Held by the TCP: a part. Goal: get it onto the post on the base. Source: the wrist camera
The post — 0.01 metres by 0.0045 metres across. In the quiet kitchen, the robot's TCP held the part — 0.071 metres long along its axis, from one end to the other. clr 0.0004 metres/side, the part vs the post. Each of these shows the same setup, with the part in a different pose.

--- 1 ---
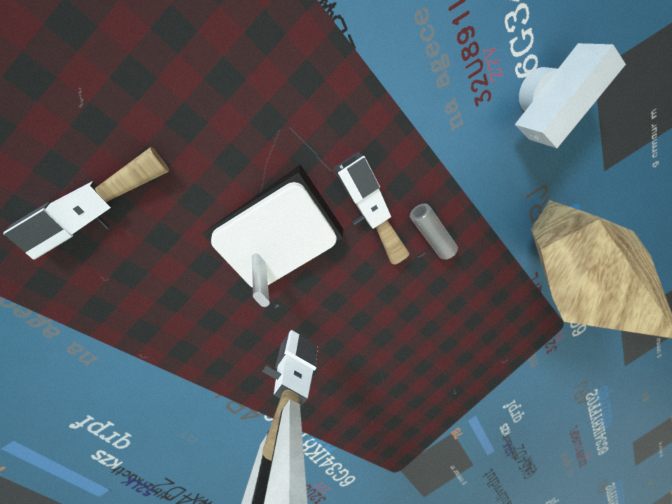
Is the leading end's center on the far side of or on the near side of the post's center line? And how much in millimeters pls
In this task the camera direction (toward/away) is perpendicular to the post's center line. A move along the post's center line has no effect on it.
far side, 28 mm

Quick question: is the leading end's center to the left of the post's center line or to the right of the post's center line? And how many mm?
right, 16 mm

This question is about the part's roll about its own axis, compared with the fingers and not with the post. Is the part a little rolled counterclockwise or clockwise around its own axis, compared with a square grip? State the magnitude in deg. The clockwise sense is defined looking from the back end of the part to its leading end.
clockwise, 3.1 degrees

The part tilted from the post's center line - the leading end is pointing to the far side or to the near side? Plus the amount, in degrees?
far side, 16.0 degrees

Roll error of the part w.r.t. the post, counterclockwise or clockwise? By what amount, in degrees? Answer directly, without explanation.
counterclockwise, 25.4 degrees

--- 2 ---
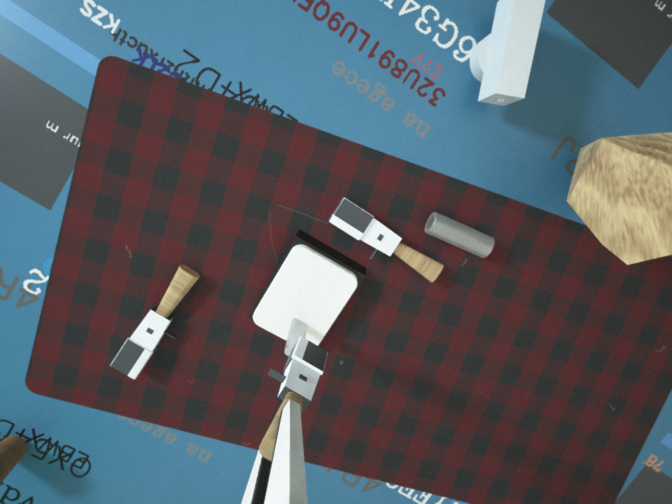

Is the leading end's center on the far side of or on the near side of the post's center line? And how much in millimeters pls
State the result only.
near side, 4 mm

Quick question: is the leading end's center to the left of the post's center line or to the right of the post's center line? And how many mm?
right, 8 mm

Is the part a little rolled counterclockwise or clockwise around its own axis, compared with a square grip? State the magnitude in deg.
0.0 degrees

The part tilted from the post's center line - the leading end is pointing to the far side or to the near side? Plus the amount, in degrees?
far side, 2.5 degrees

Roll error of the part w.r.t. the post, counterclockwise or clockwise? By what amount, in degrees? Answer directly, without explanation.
counterclockwise, 0.8 degrees

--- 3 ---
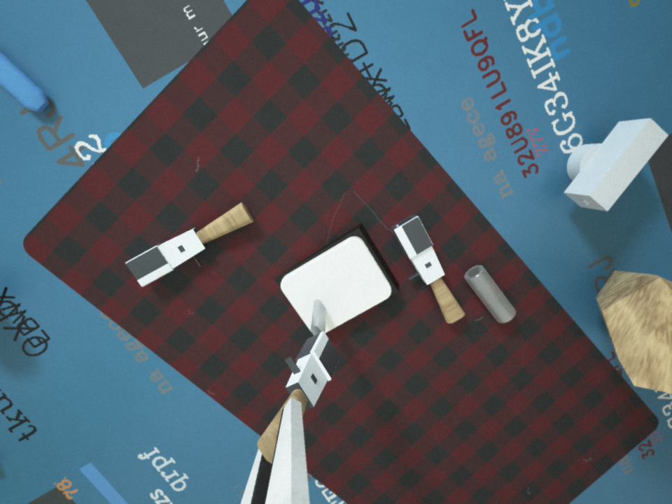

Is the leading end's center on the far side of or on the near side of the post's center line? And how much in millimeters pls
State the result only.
far side, 3 mm

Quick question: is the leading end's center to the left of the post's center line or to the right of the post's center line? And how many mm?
right, 3 mm

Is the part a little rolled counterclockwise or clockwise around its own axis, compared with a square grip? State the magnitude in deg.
clockwise, 28.5 degrees

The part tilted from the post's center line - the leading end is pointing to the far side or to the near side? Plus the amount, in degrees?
far side, 0.5 degrees

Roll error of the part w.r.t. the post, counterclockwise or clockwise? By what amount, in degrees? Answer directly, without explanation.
0.0 degrees

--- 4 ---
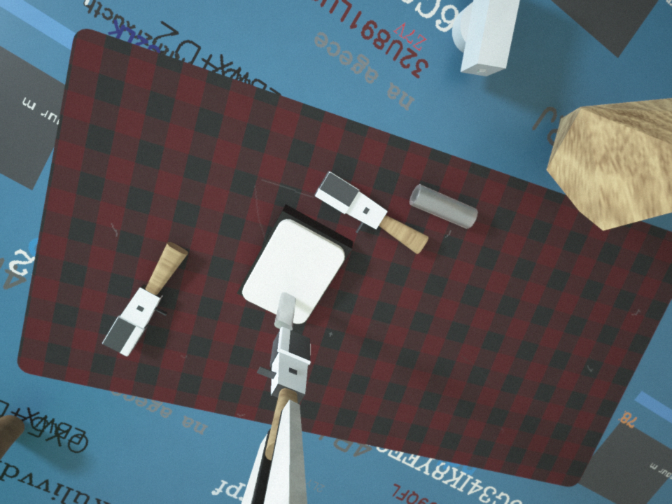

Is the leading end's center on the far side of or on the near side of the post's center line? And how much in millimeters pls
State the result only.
far side, 2 mm

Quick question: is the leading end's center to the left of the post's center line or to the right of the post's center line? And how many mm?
right, 5 mm

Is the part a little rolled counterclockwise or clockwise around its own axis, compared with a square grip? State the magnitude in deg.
counterclockwise, 2.1 degrees

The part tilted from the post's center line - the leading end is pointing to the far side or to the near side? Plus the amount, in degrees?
far side, 0.8 degrees

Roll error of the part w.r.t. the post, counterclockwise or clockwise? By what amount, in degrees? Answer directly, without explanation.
counterclockwise, 2.0 degrees

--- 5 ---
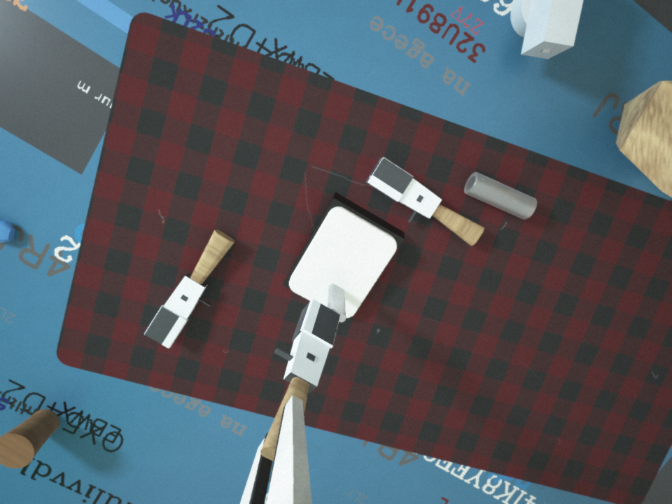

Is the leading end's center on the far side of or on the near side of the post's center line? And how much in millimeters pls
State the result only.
near side, 3 mm

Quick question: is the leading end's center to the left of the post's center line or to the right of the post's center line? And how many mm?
left, 8 mm

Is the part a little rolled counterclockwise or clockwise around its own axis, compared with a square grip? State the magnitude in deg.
clockwise, 3.3 degrees

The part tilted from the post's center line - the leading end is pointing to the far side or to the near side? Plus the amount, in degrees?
near side, 18.7 degrees

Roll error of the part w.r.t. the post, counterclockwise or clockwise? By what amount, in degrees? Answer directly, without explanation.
clockwise, 3.3 degrees

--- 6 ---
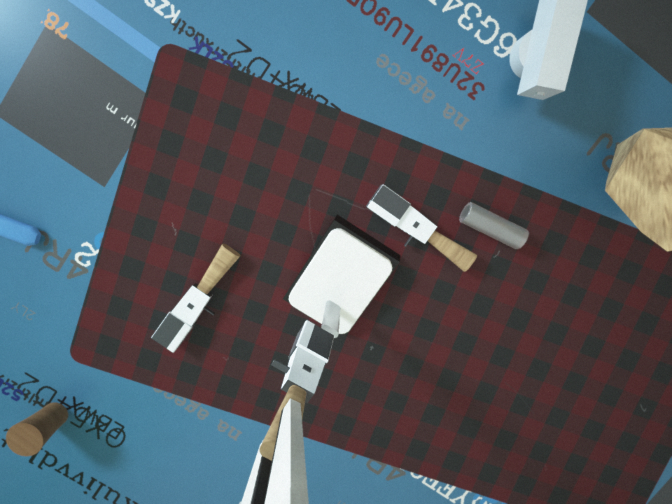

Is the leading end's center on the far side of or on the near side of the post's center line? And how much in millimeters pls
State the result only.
near side, 2 mm

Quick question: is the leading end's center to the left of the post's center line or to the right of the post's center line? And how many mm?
left, 7 mm

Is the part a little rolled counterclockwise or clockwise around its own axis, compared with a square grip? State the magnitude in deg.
clockwise, 0.1 degrees

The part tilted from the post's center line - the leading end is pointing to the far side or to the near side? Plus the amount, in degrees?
near side, 7.6 degrees

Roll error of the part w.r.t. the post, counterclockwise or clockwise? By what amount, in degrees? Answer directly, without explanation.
counterclockwise, 2.4 degrees

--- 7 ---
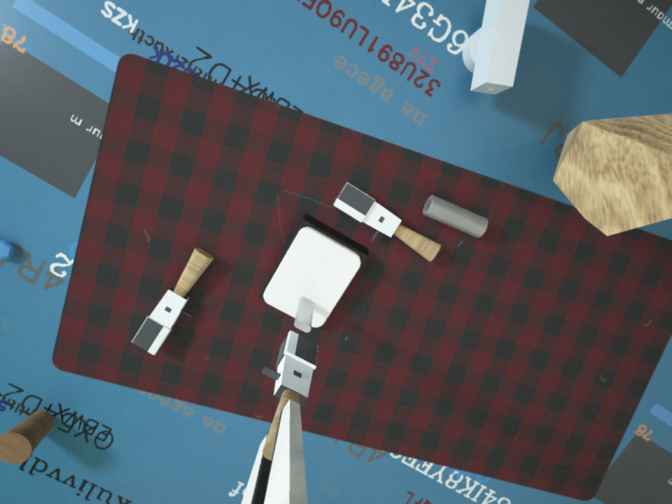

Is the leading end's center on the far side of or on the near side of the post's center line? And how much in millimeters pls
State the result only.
0 mm

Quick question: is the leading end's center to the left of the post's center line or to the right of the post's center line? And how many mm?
0 mm

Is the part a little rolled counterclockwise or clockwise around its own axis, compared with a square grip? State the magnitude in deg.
0.0 degrees

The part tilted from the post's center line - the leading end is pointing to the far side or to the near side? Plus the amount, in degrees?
0.0 degrees

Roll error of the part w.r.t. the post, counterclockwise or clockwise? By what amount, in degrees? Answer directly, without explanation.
0.0 degrees
